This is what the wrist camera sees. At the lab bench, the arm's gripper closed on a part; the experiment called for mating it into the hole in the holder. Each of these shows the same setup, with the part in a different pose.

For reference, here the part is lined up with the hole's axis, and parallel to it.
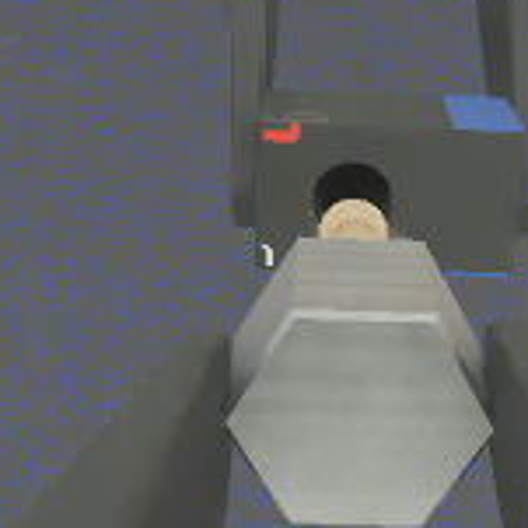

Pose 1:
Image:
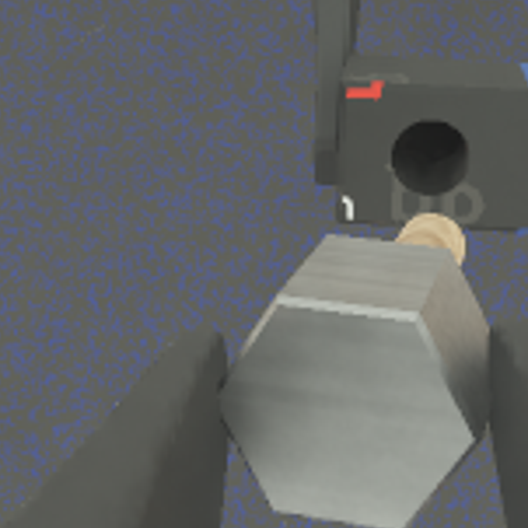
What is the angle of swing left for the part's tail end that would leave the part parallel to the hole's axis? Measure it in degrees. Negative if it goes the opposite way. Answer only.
-10
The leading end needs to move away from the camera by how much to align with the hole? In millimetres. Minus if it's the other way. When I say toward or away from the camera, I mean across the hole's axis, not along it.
-5
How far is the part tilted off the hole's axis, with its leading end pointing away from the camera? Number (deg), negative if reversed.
2
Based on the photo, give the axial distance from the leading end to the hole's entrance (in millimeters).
18 mm

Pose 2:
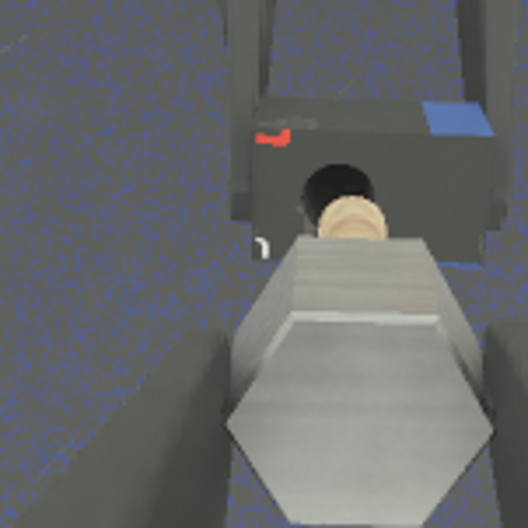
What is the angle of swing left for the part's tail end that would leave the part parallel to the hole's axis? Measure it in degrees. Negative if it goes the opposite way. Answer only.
0
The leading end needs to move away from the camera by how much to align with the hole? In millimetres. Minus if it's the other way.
4
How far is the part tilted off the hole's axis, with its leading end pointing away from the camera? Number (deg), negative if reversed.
0
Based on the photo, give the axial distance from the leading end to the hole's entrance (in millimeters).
23 mm

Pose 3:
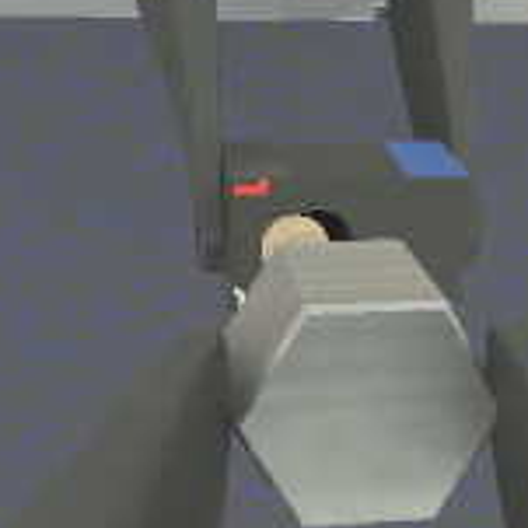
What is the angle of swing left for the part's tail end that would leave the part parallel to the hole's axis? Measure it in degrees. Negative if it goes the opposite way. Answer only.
2
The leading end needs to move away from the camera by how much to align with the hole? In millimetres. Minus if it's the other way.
8
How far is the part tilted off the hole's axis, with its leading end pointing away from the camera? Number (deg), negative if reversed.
2
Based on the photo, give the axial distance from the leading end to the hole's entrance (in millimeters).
19 mm

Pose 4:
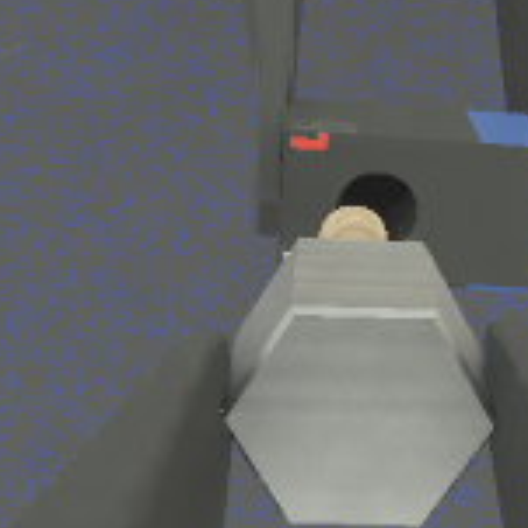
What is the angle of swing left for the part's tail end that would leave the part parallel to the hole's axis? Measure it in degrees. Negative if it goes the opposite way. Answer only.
0
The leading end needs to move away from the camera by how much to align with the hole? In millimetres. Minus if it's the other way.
0
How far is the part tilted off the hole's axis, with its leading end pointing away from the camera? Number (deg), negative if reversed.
0
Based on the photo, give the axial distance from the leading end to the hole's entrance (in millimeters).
10 mm

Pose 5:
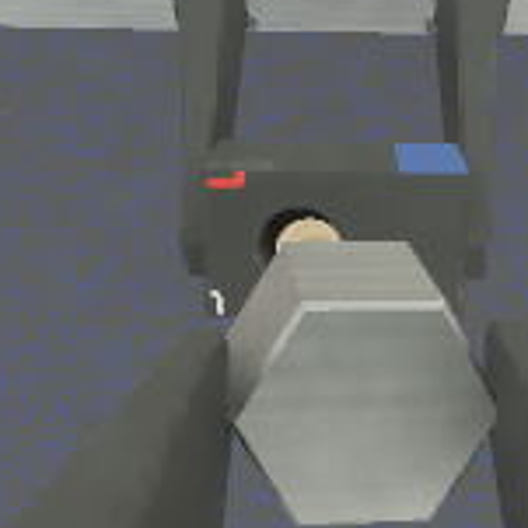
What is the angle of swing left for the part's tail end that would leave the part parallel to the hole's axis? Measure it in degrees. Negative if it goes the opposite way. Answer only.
8
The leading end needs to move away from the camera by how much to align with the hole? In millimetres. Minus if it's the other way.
2
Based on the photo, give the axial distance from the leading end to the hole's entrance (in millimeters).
9 mm

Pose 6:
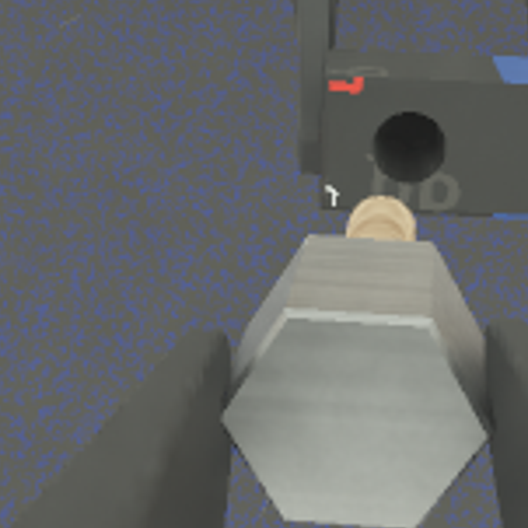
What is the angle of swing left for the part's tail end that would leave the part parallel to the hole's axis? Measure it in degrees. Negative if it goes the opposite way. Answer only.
-3
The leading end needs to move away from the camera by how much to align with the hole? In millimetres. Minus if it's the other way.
-2
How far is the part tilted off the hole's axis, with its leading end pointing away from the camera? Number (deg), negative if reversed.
0
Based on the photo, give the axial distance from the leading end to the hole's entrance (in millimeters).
25 mm

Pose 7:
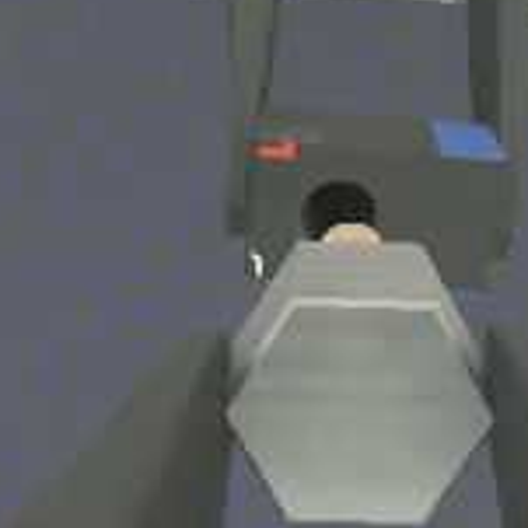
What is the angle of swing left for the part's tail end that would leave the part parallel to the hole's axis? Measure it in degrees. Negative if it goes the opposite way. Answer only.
0
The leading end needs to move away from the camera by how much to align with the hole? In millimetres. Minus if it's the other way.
1
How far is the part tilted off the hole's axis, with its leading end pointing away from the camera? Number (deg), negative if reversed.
5
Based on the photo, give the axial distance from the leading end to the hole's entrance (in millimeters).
16 mm
